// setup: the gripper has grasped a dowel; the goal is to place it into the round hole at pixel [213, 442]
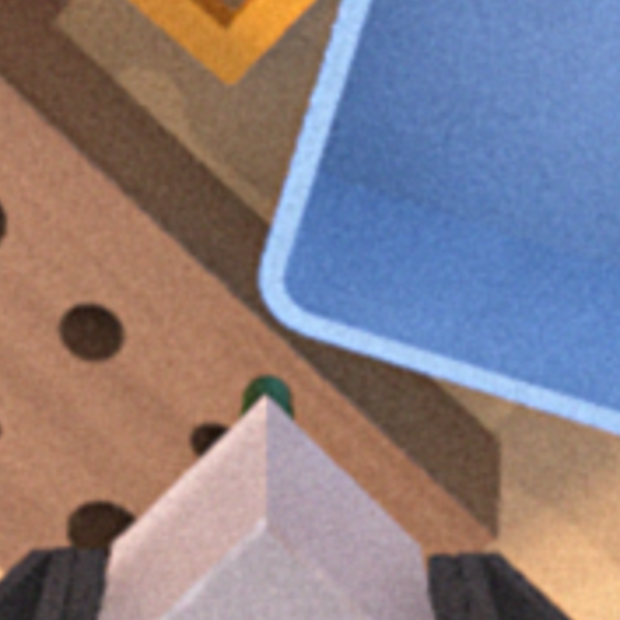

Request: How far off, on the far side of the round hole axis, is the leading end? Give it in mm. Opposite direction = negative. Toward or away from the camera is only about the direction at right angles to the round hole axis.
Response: -27
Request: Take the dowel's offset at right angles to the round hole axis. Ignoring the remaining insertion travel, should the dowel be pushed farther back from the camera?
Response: Yes.
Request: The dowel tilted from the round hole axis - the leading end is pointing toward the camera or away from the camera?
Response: away
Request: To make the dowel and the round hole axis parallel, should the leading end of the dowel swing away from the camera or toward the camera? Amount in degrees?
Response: toward, 17 degrees
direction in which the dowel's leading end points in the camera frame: [0.02, -0.11, 0.99]
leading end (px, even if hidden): (267, 397)
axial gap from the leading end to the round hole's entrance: 30 mm
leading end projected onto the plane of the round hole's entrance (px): (300, 268)
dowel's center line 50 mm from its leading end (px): (266, 580)
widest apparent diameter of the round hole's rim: 48 px
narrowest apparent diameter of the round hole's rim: 41 px
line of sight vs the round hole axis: 34 degrees
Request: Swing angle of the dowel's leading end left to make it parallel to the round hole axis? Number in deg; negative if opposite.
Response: -4
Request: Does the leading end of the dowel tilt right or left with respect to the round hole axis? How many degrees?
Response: left, 4 degrees
